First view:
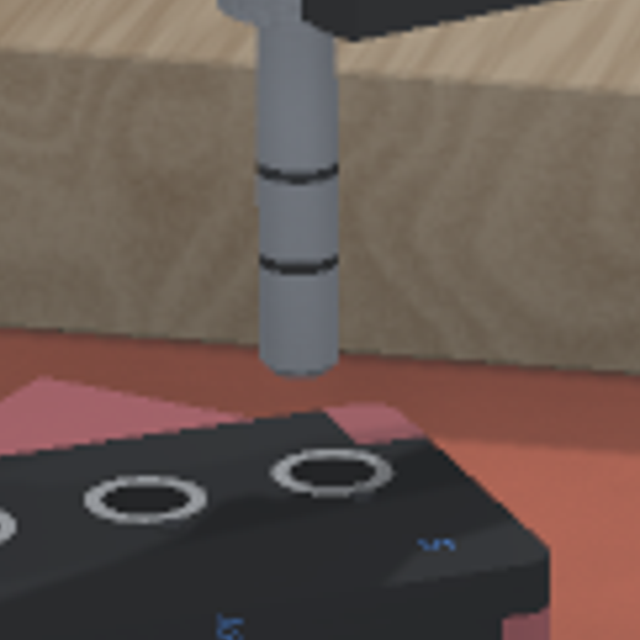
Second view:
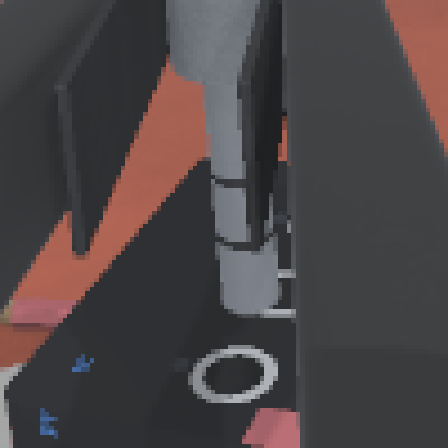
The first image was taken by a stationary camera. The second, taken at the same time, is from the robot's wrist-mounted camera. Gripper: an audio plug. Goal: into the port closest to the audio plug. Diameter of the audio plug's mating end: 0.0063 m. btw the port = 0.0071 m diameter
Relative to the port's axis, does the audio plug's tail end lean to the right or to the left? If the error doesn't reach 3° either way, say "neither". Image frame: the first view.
neither
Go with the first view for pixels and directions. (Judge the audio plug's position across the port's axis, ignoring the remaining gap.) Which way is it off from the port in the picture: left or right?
Left
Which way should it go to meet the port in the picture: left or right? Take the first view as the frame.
Right
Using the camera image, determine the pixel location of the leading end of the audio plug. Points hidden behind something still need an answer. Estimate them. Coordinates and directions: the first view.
(299, 369)
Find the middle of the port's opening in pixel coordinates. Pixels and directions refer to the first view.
(332, 472)
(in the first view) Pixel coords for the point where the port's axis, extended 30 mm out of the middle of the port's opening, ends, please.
(324, 113)
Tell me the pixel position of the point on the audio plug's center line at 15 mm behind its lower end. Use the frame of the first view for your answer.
(297, 189)
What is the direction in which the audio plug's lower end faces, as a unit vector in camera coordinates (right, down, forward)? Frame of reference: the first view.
[-0.03, 0.87, 0.49]
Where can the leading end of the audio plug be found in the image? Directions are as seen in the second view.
(251, 303)
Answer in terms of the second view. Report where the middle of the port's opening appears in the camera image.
(234, 374)
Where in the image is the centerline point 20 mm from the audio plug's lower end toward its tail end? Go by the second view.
(238, 143)
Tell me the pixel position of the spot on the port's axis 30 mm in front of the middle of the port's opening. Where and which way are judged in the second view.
(214, 135)
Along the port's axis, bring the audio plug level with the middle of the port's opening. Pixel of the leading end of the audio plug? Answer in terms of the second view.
(256, 366)
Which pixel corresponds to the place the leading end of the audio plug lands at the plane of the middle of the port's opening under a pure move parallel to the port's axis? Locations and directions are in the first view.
(302, 467)
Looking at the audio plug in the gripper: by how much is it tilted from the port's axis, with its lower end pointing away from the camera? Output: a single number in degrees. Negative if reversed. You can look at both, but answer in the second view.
1
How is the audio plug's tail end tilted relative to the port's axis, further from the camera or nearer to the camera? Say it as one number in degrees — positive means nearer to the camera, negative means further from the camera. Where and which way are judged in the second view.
1
